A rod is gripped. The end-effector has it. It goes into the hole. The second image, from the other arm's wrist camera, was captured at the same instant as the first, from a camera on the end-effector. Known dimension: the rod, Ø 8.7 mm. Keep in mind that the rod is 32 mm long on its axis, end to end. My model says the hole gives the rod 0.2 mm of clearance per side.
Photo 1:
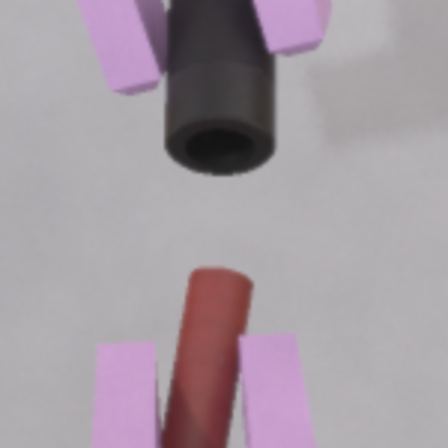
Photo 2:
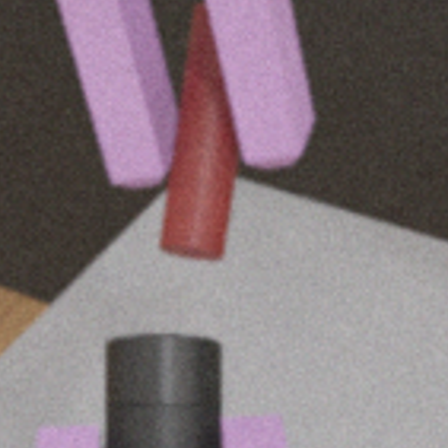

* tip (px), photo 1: (221, 281)
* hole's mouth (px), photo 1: (220, 148)
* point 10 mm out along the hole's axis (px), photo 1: (219, 217)
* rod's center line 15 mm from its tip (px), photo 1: (203, 386)
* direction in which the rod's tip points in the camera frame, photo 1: [0.15, -0.95, 0.29]
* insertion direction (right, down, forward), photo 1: [0.00, -0.94, 0.33]
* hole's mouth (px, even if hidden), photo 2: (163, 341)
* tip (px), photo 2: (191, 253)
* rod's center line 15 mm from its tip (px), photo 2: (208, 140)
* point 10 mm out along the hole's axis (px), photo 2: (163, 260)
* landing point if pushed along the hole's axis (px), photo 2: (191, 353)
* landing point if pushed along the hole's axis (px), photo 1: (222, 193)
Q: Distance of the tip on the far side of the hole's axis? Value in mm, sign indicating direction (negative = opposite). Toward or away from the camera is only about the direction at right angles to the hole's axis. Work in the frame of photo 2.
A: 11.0
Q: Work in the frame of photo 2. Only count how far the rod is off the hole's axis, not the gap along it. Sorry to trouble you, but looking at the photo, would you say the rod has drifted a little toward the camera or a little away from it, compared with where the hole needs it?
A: away
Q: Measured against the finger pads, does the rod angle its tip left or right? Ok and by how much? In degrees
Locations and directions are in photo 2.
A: 12.5° left
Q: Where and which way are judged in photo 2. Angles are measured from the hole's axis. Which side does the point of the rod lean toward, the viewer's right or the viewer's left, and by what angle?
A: The viewer's left, 8.4°
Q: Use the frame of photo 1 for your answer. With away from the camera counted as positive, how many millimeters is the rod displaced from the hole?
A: 11.5 mm
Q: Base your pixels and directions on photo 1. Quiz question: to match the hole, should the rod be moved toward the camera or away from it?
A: Toward it
